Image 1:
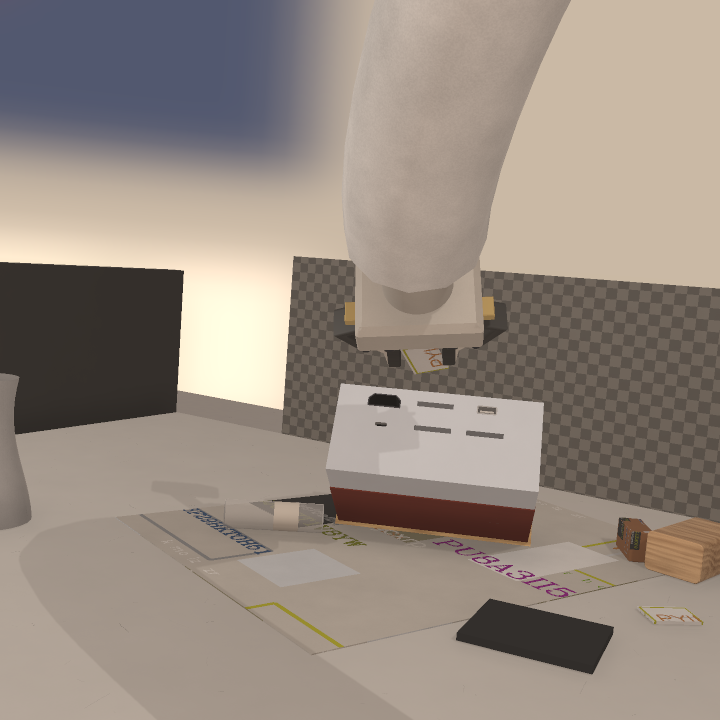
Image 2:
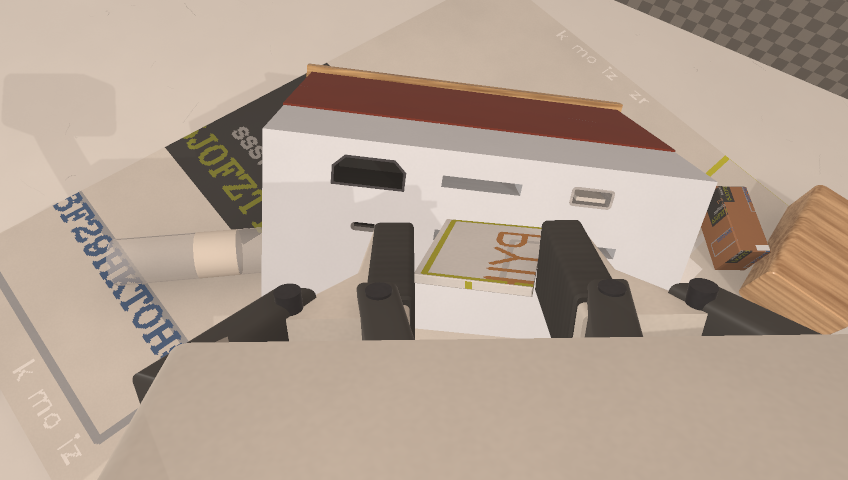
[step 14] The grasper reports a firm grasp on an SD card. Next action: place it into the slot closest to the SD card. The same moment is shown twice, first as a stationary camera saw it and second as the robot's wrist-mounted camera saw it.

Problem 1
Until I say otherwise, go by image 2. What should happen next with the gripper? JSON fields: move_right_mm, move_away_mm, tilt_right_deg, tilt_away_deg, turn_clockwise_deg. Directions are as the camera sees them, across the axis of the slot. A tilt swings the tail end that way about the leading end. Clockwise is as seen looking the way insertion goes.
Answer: {"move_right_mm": 0.3, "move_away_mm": 5.2, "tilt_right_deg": 14, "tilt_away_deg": 8, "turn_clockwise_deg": 8}
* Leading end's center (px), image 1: (431, 370)
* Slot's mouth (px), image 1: (435, 405)
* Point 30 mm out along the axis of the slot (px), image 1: (435, 385)
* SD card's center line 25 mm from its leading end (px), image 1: (420, 350)
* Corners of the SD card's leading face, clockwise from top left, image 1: (414, 371), (449, 365), (449, 368), (414, 374)
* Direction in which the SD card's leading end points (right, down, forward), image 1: [0.35, 0.51, 0.78]
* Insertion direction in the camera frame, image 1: [0.09, 0.50, 0.86]
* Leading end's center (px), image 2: (494, 226)
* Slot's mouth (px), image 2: (481, 185)
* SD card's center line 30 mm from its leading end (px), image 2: (473, 281)
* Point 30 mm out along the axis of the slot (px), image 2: (494, 224)
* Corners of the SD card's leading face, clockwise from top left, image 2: (447, 218), (543, 227), (542, 235), (446, 226)
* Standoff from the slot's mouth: 42.0 mm
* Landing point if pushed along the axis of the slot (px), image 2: (476, 171)
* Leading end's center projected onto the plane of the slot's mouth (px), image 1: (432, 399)
